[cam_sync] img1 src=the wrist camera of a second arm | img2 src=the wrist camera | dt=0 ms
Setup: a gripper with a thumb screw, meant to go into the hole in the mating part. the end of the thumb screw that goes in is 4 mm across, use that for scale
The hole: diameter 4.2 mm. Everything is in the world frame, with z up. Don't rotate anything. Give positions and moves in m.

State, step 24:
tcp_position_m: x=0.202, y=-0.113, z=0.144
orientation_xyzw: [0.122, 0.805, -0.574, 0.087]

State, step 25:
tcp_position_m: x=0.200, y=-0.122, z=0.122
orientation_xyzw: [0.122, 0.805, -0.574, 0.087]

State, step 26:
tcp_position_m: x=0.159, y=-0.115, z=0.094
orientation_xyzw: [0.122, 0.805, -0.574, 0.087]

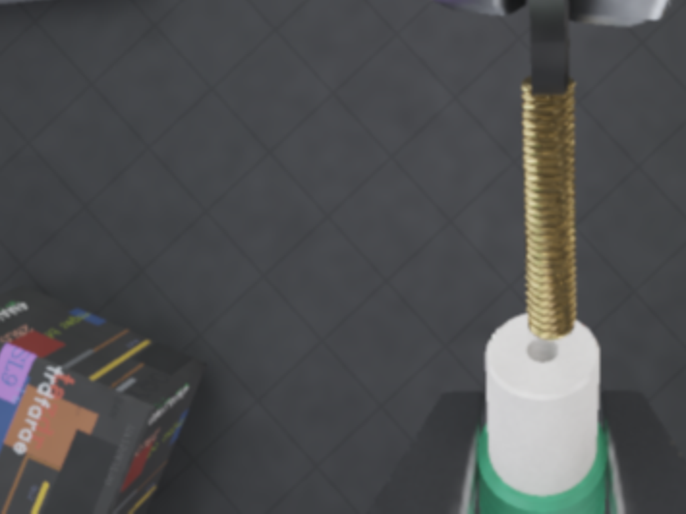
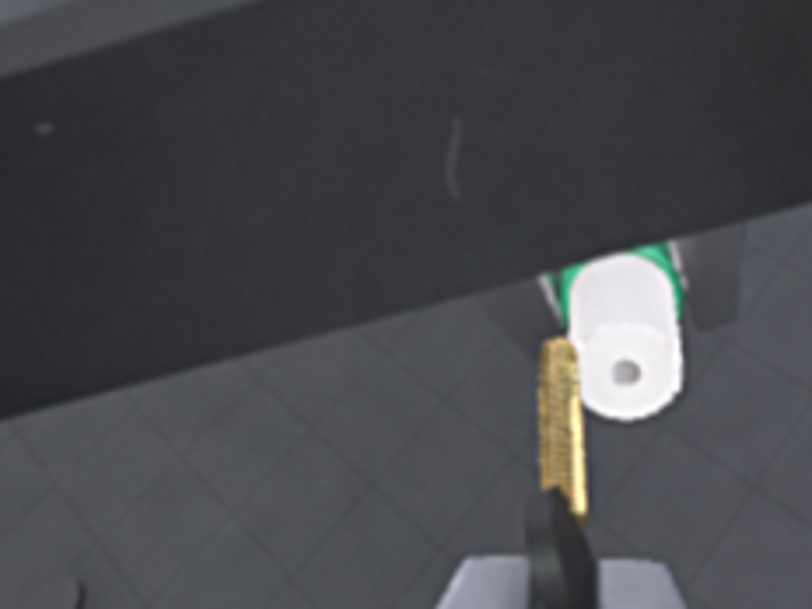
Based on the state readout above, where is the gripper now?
x=0.159, y=-0.115, z=0.094
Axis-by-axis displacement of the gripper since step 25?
x=-0.041, y=0.007, z=-0.028
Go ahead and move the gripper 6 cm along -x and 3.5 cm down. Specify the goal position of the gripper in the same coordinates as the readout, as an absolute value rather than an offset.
x=0.099, y=-0.115, z=0.059
